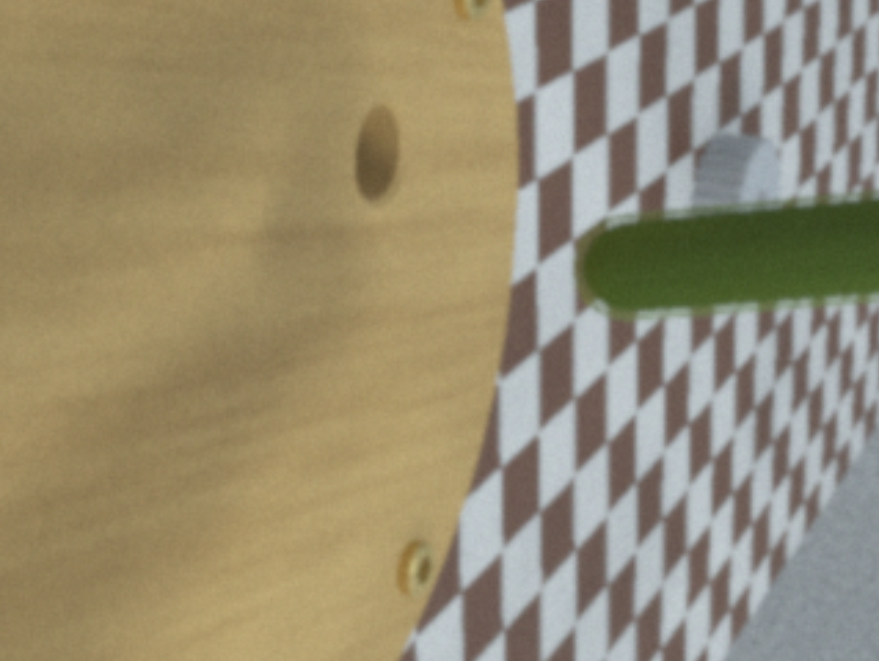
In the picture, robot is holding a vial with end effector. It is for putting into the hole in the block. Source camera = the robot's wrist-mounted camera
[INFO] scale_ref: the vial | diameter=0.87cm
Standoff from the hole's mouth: 30.8 mm
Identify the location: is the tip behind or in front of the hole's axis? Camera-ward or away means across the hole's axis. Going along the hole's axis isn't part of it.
In front
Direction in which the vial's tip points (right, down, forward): [-0.94, 0.09, 0.33]
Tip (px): (579, 271)
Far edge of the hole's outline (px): (405, 157)
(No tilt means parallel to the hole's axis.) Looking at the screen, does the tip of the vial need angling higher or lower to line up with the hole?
Higher
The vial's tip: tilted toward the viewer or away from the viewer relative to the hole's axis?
Away
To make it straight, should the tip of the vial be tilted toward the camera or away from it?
The tip should be tilted 4° toward the camera.
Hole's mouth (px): (382, 153)
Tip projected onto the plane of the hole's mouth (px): (252, 227)
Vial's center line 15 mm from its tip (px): (748, 257)
